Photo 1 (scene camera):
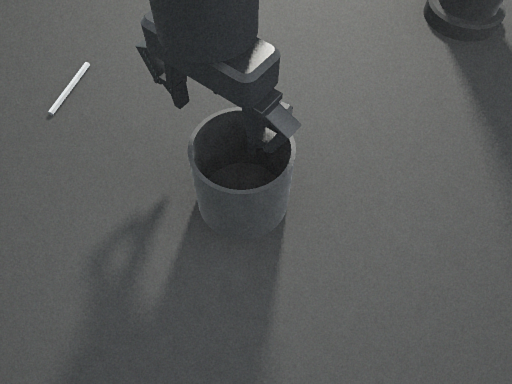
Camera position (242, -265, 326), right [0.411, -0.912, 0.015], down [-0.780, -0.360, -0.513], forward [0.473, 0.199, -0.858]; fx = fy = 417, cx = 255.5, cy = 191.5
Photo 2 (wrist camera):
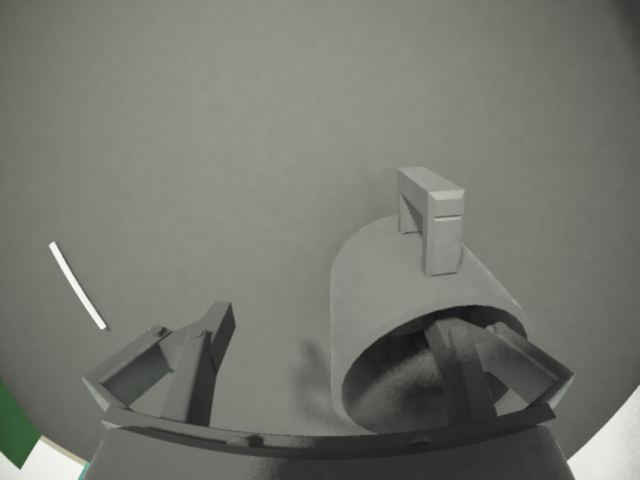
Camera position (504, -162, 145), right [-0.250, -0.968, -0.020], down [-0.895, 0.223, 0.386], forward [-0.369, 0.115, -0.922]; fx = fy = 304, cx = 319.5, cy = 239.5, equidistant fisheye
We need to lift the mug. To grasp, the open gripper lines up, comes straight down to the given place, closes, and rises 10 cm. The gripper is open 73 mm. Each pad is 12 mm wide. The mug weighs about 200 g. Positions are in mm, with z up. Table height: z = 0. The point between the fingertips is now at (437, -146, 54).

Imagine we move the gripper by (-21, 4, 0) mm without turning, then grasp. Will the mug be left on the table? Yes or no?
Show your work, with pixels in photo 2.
Open fingertips: (246, 354) and (417, 352)
Their height above the table: 54 mm
Way in: clear.
The fingers overlap it by 23 mm from their tips.
Width at the pads: 4 mm
Once gripped, the pads press on it head-on.
Weight: about 200 g
Center of mass: (414, 305), 39 mm horizontally from the middle of where it's gripped
The pads can hold that.
Answer: No
